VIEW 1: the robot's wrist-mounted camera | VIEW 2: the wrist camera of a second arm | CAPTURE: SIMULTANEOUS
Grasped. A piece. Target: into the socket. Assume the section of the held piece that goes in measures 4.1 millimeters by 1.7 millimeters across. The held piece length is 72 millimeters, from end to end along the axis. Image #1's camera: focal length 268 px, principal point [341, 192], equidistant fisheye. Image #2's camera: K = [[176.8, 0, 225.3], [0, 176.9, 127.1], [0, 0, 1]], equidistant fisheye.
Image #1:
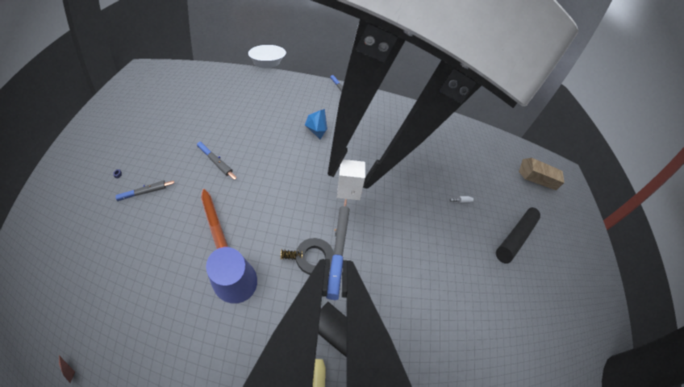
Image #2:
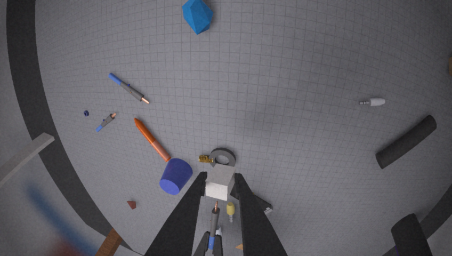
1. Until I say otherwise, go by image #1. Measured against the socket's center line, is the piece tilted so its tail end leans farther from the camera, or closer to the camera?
Closer

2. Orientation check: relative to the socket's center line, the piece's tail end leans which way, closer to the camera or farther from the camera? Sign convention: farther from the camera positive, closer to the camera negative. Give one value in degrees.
-9

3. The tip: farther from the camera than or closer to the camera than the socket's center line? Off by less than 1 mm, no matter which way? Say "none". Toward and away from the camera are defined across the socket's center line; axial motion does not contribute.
Closer

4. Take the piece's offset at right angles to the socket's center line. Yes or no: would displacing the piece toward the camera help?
No

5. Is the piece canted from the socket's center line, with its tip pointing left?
No

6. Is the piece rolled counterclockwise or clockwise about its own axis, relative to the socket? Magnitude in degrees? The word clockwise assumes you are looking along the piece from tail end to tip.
Can't tell exactly from this view: somewhere between 32° clockwise and 29° counterclockwise. I'd look again from closer, or from another side.

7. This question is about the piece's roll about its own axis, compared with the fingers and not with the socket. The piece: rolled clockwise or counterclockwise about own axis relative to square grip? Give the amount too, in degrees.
Unclear from this view: probably between 21° clockwise and 40° counterclockwise. I'd look again from closer, or from another side.

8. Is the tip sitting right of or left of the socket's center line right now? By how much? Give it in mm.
Left, 4.5 mm

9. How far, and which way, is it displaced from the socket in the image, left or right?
4.5 mm left
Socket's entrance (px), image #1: [352, 192]
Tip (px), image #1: [345, 199]
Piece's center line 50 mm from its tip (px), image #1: [337, 261]
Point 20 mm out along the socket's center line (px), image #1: [351, 214]
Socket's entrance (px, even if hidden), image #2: [225, 186]
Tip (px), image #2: [217, 201]
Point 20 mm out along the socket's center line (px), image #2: [224, 201]
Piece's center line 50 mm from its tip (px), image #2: [212, 236]
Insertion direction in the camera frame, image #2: [0.02, -0.91, -0.41]
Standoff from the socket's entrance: 13.8 mm
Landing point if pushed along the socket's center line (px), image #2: [216, 190]
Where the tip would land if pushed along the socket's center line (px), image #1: [347, 184]
